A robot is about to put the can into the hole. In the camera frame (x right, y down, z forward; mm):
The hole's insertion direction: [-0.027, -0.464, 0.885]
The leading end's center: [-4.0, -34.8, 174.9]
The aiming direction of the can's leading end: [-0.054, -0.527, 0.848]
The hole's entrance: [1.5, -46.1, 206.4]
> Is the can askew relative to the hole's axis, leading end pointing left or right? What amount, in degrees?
2° left

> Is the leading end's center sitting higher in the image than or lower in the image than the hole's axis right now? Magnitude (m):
0.0046 m higher

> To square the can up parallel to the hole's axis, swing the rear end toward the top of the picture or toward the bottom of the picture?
up

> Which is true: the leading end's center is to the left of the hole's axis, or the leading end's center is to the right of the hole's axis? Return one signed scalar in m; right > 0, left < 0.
-0.0064
